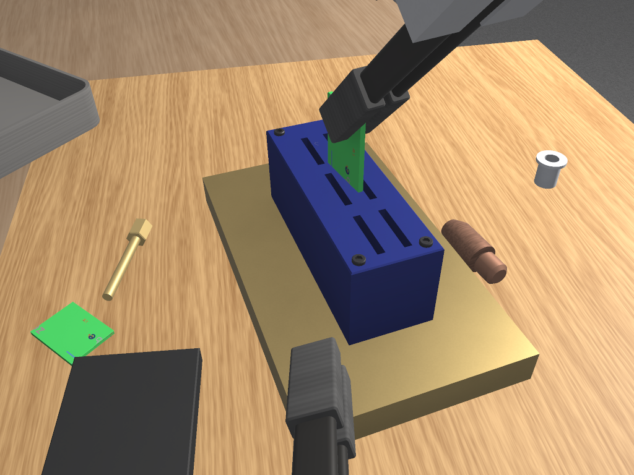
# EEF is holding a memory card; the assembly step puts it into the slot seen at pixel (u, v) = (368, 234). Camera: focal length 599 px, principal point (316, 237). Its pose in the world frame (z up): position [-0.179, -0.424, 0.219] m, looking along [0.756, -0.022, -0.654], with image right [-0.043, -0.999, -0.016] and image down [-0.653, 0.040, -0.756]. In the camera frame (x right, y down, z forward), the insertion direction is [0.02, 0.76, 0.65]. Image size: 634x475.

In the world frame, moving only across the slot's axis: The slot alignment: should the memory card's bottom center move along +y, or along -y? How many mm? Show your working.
Move right ≈ 10.3 mm, along [-0.11, -0.99, 0.00]
Move to the far side ≈ -10.3 mm, along [0.99, -0.11, 0.00]
y: 10.3 × -0.99 + -10.3 × -0.11 = -9.1 mm
Final answer: 9.1 mm -y
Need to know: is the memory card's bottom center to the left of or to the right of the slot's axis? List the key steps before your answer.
Bottom at (344, 176), slot at (368, 234)
Gap along the axis ≈ 20.9 mm
Pushed straight in, it lands at (344, 217)
Its miss has a component of 24.9 px left
Scale that way ≈ 2.41 px/mm
Offset = 24.9 / 2.41 = 10.3 mm
Final answer: left
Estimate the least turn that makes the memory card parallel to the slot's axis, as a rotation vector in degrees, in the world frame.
[0, 0, 0]
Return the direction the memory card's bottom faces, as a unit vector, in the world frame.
[0.00, 0.00, -1.00]
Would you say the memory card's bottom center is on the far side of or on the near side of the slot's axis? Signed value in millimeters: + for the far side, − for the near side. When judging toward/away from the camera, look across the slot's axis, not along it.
10.3
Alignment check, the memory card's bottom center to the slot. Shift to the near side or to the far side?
near side
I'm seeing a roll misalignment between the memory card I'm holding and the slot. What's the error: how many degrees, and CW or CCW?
8° CCW
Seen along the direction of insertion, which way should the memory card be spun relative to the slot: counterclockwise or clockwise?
It should be spun clockwise.
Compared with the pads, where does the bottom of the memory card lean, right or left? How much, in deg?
1 deg right
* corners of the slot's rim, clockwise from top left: (352, 216), (360, 215), (385, 252), (377, 254)
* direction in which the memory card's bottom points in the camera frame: [0.02, 0.76, 0.65]
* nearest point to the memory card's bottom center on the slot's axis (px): (370, 192)
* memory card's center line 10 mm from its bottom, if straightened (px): (345, 155)
